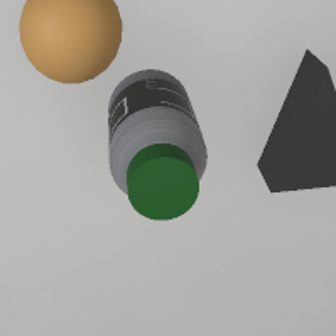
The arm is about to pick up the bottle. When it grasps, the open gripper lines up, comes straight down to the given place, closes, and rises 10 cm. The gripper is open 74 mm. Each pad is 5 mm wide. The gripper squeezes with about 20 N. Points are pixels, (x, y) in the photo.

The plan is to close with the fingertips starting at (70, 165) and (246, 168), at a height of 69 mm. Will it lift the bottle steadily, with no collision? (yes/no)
yes
